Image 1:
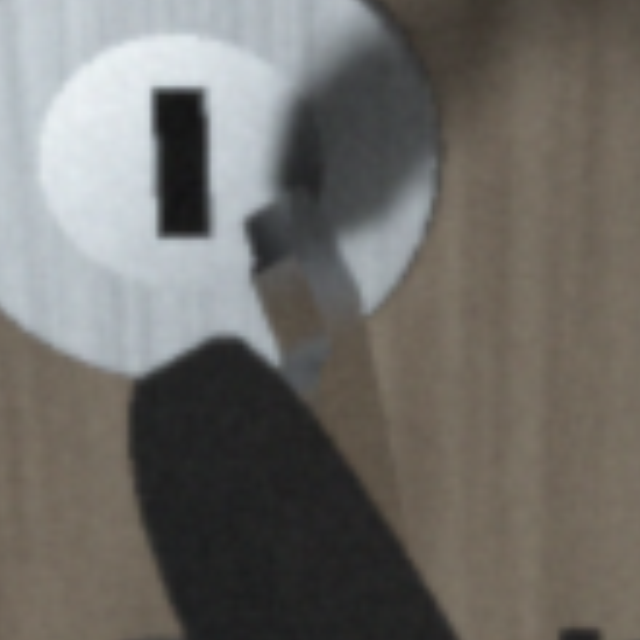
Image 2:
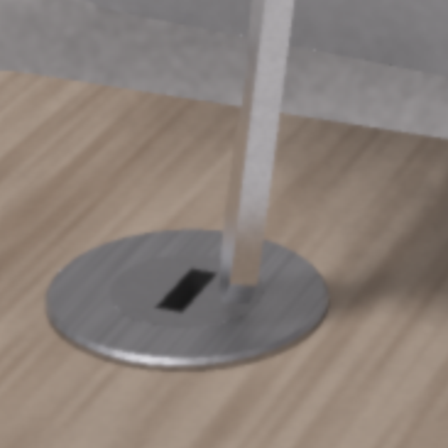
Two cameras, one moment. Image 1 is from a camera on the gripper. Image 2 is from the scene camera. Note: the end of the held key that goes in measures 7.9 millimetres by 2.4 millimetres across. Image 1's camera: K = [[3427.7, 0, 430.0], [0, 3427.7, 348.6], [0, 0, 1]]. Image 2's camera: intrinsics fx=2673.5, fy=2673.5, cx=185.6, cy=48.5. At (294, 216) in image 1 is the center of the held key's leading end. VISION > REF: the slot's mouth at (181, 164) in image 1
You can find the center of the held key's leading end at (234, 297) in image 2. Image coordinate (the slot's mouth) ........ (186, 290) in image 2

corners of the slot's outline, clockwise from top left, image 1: (150, 88), (207, 88), (212, 238), (157, 238)
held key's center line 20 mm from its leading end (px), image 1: (320, 386)
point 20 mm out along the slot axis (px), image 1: (153, 373)
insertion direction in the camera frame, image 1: [0.00, -0.50, 0.87]
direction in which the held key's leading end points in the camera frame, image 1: [-0.09, -0.40, 0.91]
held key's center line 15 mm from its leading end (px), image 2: (254, 138)
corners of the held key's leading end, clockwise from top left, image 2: (219, 290), (246, 292), (249, 303), (222, 302)
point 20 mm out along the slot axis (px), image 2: (182, 85)
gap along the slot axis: 1.5 mm
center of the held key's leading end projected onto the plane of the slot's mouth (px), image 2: (234, 311)
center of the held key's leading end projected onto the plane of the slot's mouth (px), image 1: (295, 202)
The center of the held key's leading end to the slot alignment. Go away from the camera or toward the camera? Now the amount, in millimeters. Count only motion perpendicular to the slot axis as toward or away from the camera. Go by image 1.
1.4 mm toward
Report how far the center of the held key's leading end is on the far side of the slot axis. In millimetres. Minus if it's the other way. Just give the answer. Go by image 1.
1.4
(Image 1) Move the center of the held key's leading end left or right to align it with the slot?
left
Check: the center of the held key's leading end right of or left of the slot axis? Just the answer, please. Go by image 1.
right
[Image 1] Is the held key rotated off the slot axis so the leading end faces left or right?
left
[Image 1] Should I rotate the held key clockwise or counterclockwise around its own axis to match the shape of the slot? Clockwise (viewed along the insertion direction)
clockwise
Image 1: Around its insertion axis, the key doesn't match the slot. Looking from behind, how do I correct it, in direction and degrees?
Clockwise by 29°
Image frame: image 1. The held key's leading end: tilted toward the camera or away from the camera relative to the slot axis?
away
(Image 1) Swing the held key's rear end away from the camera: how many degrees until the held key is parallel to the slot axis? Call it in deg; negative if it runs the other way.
7
